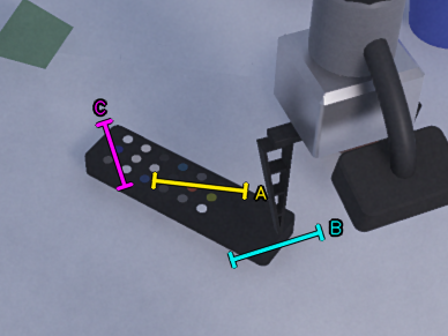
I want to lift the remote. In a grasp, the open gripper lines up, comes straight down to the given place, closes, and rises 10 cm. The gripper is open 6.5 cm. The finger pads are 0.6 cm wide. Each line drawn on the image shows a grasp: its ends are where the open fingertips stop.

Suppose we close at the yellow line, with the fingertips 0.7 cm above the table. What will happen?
A finger hits the remote on the way in.
